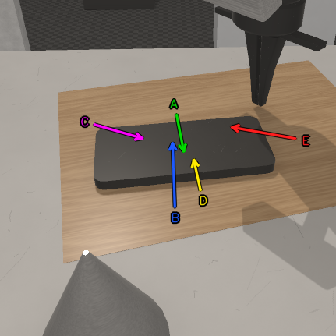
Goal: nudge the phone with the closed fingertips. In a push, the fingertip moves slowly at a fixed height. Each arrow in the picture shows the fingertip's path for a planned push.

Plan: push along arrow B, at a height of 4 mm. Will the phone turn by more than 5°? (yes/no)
yes
